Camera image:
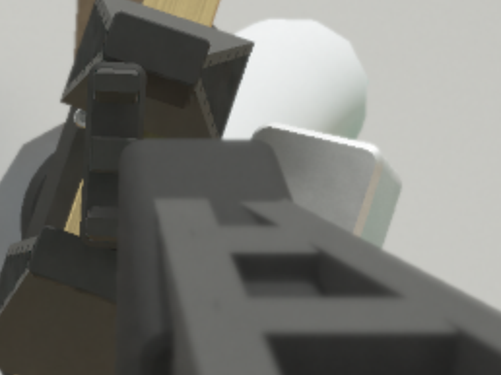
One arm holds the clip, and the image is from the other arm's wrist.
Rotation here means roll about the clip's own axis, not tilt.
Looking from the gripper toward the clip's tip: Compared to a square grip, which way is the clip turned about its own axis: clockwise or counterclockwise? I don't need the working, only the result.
Clockwise

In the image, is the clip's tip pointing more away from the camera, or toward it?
Toward
